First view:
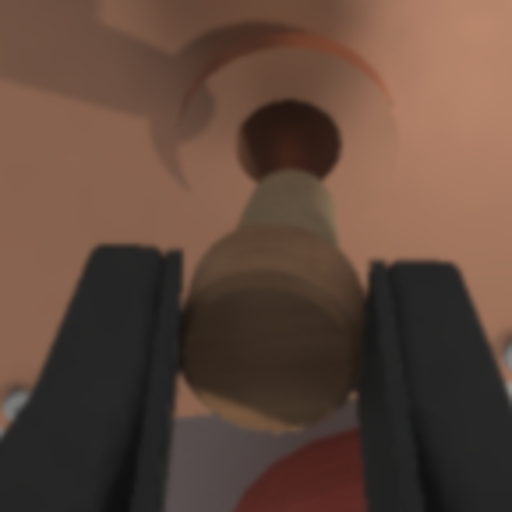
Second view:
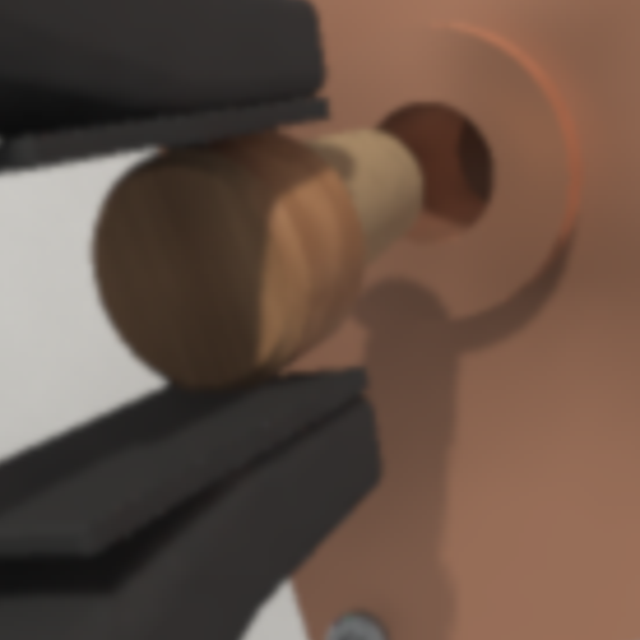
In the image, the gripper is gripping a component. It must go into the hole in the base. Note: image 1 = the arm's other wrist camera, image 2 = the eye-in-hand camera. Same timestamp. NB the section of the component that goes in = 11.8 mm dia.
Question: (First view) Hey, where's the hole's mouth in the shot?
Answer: x=288, y=146
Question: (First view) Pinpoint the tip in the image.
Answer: x=291, y=208
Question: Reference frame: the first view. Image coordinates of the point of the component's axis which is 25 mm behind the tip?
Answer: x=268, y=353
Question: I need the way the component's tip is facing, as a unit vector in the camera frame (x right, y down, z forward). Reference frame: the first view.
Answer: [0.10, -0.30, 0.95]
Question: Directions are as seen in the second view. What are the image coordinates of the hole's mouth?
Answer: x=426, y=172
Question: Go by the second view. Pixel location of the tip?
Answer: x=370, y=187
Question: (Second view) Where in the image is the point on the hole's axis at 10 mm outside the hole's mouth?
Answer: x=382, y=184
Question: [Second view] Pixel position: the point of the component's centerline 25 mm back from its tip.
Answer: x=196, y=273
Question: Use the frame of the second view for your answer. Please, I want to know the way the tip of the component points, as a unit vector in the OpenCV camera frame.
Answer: [0.36, -0.17, 0.92]
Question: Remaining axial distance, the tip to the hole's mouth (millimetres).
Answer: 13 mm
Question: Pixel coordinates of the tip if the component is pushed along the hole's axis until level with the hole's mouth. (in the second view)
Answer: x=427, y=172
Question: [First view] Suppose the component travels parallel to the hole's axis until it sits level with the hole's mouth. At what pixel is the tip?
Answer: x=288, y=146
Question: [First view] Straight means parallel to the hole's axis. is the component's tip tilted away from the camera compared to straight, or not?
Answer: yes
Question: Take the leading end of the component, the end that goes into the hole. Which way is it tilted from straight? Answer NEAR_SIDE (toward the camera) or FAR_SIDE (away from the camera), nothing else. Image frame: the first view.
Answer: FAR_SIDE
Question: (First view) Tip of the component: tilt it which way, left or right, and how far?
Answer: 6° to the left
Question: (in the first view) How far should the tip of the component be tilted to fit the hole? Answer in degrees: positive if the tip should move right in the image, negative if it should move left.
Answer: -6°
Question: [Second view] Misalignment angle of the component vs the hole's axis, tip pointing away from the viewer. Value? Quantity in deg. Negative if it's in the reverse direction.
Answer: -5
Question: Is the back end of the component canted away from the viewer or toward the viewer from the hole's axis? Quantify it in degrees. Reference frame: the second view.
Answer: away, 5°
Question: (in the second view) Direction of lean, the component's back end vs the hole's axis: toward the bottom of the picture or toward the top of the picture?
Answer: down
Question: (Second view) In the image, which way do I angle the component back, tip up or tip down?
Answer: Tip down
